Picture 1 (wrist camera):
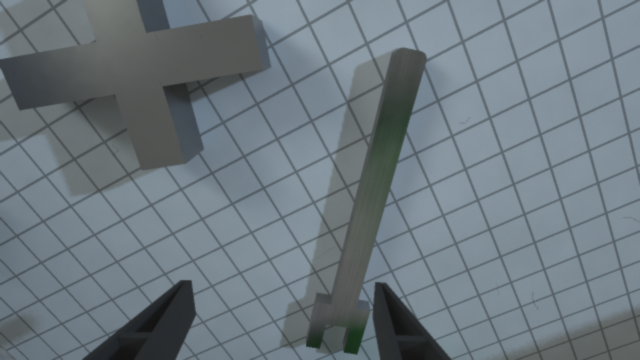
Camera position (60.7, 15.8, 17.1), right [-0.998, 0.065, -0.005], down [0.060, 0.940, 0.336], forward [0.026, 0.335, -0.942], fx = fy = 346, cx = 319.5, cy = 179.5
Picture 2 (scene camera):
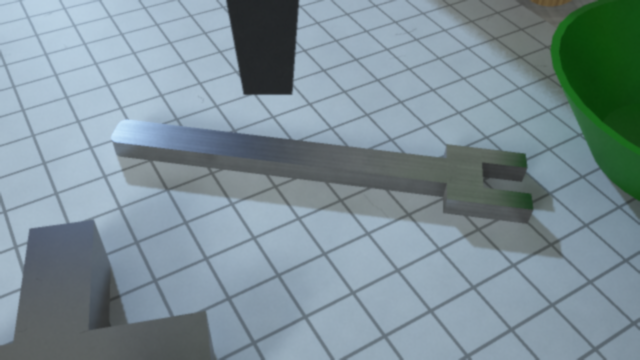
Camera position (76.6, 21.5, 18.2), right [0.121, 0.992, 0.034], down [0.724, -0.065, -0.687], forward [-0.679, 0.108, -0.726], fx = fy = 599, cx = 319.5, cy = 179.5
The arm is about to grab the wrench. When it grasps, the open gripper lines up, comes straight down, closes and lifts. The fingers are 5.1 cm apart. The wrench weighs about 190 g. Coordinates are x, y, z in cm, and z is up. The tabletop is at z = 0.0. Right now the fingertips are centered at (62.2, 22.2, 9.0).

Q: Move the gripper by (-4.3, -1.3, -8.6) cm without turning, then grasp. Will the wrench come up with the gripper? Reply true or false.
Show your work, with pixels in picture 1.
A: Open fingertips: (333, 159) and (435, 160)
Their height above the table: 0.3 cm
Way in: clear.
The fingers overlap it by 0.5 cm from their tips.
Width at the pads: 1.6 cm
Once gripped, the pads press on it about 5° from head-on.
Weight: about 190 g
Center of mass: (361, 233), 4.2 cm horizontally from the middle of where it's gripped
The pads can hold that.
Answer: true

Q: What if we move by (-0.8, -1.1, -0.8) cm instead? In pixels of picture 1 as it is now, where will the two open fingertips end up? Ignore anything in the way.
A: (223, 248) and (396, 250)

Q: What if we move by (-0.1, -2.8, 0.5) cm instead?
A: (167, 213) and (377, 216)
